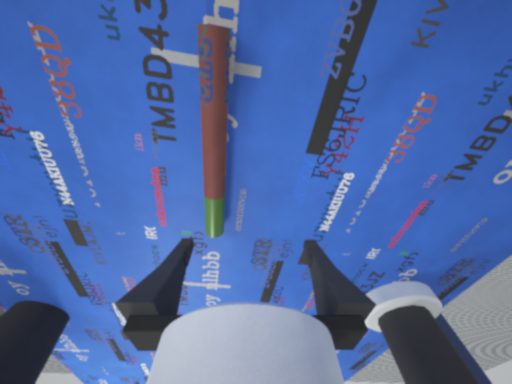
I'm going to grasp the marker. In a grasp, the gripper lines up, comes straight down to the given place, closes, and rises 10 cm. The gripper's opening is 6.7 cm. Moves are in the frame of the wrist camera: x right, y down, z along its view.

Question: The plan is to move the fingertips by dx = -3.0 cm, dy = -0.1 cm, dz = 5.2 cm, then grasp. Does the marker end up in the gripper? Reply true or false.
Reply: true

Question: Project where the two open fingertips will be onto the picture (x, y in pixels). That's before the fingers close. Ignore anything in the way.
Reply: [177, 225] and [255, 226]

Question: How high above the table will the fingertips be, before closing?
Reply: 0.7 cm
